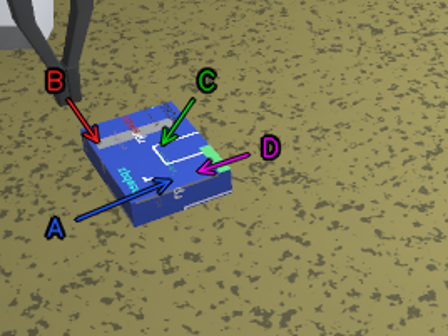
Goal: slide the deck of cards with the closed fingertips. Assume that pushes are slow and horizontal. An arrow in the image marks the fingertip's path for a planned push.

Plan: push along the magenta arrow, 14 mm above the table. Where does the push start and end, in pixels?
From (247, 154) to (199, 171)

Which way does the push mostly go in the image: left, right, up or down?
left

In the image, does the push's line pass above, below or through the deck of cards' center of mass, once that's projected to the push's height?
Below it

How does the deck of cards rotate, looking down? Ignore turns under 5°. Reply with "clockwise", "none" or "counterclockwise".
clockwise
